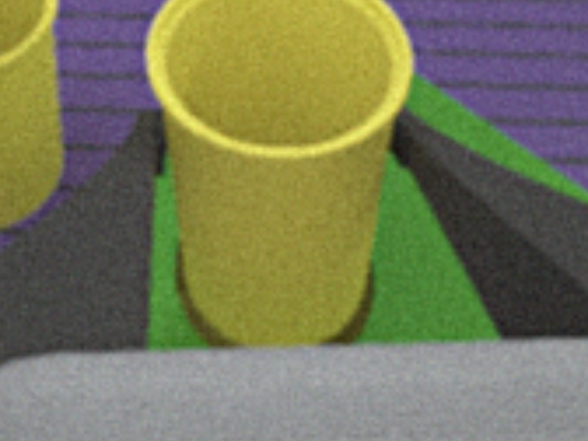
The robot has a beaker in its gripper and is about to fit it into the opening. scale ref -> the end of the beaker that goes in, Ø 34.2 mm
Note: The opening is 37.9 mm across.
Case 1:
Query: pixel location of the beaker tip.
(274, 256)
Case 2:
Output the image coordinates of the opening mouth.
(273, 267)
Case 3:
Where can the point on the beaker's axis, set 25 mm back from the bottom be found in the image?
(275, 169)
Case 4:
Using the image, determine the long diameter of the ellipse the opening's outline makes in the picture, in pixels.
206
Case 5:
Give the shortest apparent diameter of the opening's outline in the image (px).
190
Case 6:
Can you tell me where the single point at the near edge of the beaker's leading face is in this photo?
(266, 350)
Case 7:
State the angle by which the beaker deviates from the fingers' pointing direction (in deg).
60
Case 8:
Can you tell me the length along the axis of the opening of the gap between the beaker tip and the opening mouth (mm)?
3.0
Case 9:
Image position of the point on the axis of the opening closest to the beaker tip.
(274, 258)
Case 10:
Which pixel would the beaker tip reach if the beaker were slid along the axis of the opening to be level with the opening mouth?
(273, 265)
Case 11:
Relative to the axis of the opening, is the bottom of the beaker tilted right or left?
Right
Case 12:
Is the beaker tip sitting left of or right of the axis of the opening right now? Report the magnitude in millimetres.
0.1 mm left
